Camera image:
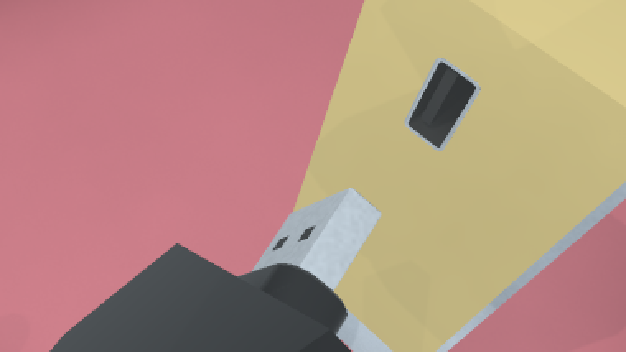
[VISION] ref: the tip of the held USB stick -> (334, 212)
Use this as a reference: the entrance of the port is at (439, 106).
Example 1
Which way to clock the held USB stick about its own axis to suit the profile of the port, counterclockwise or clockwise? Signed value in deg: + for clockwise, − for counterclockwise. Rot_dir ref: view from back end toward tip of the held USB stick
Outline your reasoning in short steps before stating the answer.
Across its tip, its midline runs from (319, 199) to (349, 225)
Matched to the port, that would run from (315, 202) to (353, 222)
So it's rolled about 25° clockwise
So: -25
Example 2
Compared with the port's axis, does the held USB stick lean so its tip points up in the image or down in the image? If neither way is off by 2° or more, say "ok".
up
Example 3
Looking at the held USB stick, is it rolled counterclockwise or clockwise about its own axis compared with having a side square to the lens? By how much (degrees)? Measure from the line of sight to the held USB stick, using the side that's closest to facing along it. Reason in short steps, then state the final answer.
Across its tip, its midline runs from (319, 199) to (349, 225)
Square to the camera, that would run from (316, 202) to (352, 223)
So it's rolled about 21° clockwise
So: clockwise, 21°
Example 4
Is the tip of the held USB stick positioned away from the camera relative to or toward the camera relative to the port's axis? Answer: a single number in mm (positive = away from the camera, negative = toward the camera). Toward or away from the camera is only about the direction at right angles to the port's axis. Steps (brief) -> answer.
Tip at (334, 212), port at (439, 106)
Gap along the axis ≈ 16.6 mm
Pushed straight in, it lands at (438, 123)
Its miss has a component of 13.1 px away from the camera
Scale that way ≈ 5.75 px/mm
Offset = 13.1 / 5.75 = 2.3 mm
So: 2.3
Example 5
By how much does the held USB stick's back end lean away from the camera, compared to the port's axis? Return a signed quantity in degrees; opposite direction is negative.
-5
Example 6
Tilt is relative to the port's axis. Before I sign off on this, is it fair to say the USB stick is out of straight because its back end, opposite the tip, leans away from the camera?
No
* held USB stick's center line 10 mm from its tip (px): (288, 282)
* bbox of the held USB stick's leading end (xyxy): [290, 185, 384, 236]
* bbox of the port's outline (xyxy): [407, 59, 477, 149]
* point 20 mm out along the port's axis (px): (311, 216)
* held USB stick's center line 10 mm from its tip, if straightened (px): (268, 268)
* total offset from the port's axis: 2.6 mm
